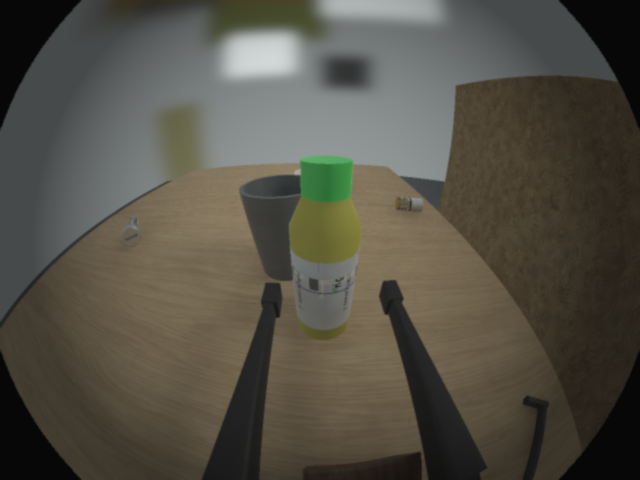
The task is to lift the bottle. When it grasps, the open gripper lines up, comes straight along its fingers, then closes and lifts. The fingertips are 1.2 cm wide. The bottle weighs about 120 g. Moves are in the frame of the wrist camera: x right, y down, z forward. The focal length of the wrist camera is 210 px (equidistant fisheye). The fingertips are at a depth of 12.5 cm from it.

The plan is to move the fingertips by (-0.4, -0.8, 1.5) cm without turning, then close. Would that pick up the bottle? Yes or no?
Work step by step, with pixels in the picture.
Open fingertips: (278, 274) and (368, 273)
Their height above the table: 5.6 cm
Way in: clear.
The fingers overlap it by 1.7 cm from their tips.
Width at the pads: 4.1 cm
Once gripped, the pads press on it about 15° from head-on.
Weight: about 120 g
Center of mass: (324, 268)
The pads can hold that.
Answer: Yes

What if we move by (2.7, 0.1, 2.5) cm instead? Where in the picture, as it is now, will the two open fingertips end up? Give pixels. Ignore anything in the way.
(325, 284) and (404, 281)

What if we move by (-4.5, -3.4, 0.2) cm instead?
(216, 235) and (308, 234)

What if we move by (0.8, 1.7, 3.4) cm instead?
(300, 301) and (377, 298)

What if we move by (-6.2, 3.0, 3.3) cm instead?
(219, 312) and (290, 316)
